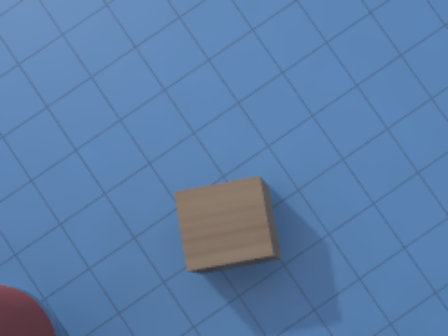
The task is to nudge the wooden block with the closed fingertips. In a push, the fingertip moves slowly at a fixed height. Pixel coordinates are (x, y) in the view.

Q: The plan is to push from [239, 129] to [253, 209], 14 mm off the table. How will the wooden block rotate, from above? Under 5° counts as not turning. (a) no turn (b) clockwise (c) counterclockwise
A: b
